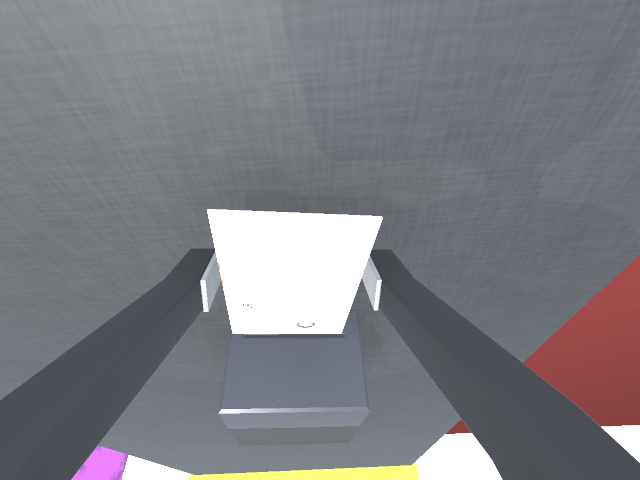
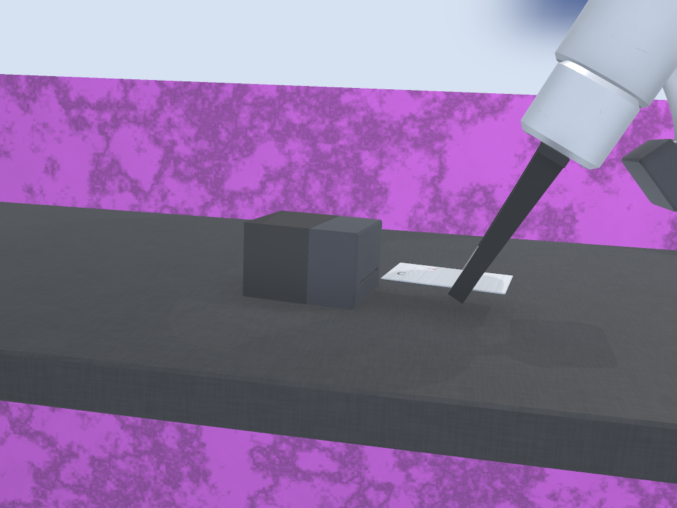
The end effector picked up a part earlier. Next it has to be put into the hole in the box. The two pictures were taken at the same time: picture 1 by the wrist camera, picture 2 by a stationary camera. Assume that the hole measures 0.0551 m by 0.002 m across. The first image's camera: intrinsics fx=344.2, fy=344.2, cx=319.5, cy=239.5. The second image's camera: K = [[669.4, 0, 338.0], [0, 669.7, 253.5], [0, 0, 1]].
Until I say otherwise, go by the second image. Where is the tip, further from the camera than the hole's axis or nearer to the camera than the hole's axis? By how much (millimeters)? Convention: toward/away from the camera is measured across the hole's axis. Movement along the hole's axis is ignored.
2.0 mm further
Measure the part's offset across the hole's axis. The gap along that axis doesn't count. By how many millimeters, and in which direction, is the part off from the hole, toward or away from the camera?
2.0 mm away from the camera
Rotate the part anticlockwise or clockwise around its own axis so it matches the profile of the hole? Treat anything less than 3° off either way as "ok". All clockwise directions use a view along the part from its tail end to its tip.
ok
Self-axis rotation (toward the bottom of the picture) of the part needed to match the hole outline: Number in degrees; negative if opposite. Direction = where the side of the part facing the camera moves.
-1
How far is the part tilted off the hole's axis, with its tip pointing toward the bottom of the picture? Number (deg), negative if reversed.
-1
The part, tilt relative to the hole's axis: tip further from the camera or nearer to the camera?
further
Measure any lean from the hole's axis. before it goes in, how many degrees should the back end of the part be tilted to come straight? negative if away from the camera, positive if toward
-2°
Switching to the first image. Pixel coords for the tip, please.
[287, 333]
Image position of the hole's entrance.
[294, 335]
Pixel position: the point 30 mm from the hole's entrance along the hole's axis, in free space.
[295, 308]
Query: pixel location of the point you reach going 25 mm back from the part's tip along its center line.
[289, 308]
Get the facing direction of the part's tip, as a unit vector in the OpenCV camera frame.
[-0.11, 0.64, 0.76]
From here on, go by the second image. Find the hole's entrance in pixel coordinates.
[368, 276]
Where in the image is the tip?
[390, 270]
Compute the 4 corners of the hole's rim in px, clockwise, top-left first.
[359, 282], [377, 267], [377, 270], [359, 285]
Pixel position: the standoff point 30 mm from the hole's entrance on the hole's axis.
[408, 280]
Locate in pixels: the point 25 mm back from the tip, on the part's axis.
[423, 274]
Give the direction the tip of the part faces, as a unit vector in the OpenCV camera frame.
[-0.94, -0.11, 0.32]
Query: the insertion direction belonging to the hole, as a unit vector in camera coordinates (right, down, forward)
[-0.95, -0.10, 0.28]
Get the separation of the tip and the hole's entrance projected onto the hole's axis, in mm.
15.7
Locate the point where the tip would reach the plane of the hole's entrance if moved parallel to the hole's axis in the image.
[370, 268]
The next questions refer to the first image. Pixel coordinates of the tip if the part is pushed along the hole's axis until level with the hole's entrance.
[288, 345]
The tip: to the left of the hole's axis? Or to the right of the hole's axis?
left
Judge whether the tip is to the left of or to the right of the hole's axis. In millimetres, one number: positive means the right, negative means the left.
-3.5
